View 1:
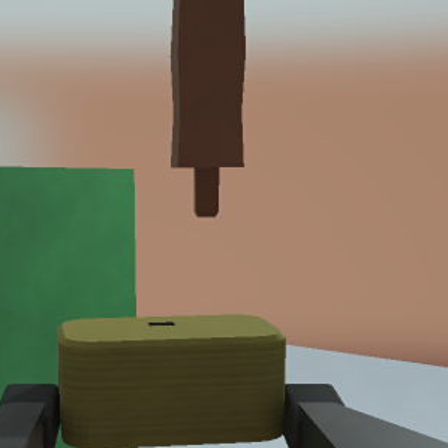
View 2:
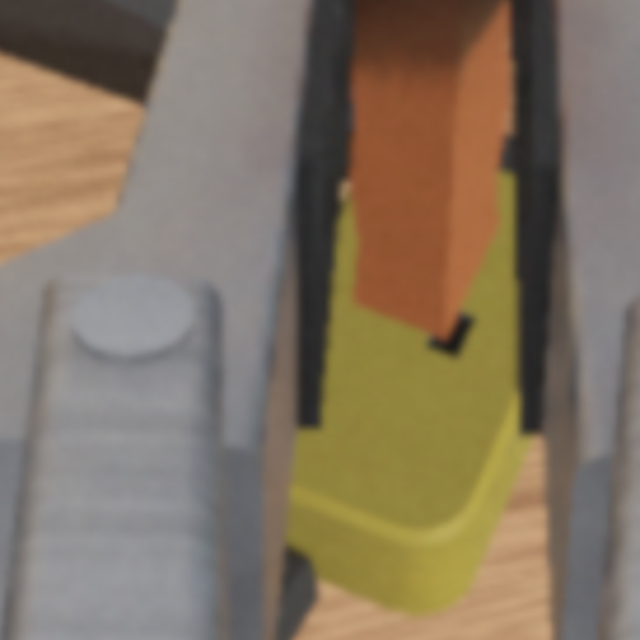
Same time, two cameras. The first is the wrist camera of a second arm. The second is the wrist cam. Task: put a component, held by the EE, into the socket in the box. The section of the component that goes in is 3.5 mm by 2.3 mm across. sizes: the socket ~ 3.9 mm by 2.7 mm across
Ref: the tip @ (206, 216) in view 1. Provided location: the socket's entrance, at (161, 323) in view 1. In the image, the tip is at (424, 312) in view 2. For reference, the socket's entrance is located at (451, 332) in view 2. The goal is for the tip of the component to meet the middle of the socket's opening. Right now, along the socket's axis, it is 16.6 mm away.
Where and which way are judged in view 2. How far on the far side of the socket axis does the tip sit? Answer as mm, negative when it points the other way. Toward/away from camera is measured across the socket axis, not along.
-6.8
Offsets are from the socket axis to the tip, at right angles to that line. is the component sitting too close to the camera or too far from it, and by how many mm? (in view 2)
too close to the camera, 6.8 mm
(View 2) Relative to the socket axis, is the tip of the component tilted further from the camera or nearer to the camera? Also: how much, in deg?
0 degrees
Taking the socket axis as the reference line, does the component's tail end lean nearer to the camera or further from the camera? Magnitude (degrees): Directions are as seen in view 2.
0 degrees
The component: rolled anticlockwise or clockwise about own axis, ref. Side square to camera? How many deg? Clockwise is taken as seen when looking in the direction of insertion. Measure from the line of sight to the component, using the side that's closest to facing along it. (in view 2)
Hard to tell from this view: probably between 36 degrees clockwise and 8 degrees clockwise. A closer look or another angle would help.
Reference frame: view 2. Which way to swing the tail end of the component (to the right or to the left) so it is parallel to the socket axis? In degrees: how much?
0 degrees
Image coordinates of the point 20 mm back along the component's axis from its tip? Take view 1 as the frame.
(207, 82)
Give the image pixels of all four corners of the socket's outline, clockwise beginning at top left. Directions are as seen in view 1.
(148, 322), (172, 322), (174, 325), (150, 325)
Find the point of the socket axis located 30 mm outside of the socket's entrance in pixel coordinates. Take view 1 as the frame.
(160, 128)
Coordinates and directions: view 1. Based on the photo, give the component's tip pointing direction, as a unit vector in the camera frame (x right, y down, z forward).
[0.01, 0.97, 0.23]
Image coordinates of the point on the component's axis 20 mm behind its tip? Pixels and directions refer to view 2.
(429, 175)
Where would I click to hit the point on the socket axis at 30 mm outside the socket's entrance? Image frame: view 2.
(461, 141)
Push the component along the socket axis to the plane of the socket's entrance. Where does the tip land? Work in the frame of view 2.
(421, 408)
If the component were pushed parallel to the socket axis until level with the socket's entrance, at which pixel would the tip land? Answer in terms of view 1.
(205, 322)
